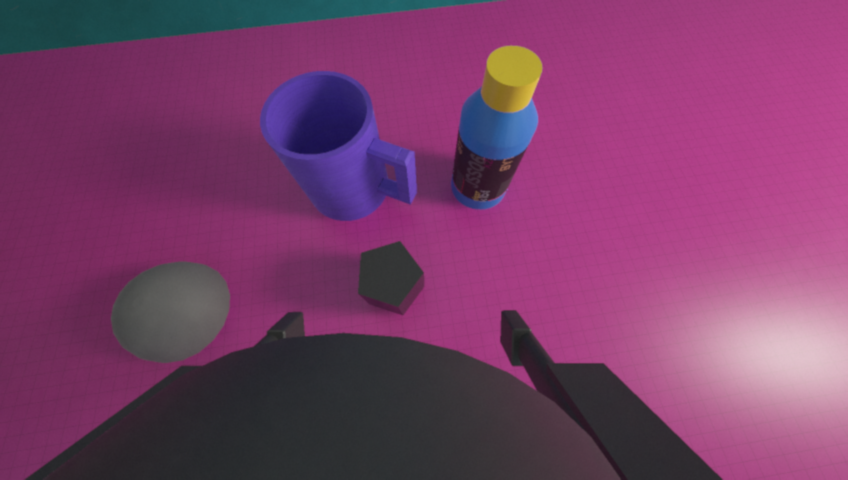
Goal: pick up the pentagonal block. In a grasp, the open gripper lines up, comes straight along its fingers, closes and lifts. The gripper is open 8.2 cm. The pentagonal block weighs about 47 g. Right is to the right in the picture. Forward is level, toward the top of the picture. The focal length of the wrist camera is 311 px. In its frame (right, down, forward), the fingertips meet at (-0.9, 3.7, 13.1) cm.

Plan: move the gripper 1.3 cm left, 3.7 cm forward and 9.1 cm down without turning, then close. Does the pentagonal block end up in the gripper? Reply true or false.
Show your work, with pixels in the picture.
Open fingertips: (338, 287) and (450, 286)
Their height above the table: 0.8 cm
Way in: clear.
The fingers overlap it by 3.9 cm from their tips.
Width at the pads: 4.0 cm
Once gripped, the pads press on it head-on.
Weight: about 47 g
Center of mass: (391, 280)
The pads can hold that.
Answer: true

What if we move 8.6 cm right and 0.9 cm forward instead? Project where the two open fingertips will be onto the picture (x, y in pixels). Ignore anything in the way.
(507, 305) and (699, 304)

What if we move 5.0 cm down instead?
(337, 335) and (480, 334)

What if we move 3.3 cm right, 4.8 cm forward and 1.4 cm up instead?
(383, 210) and (573, 208)
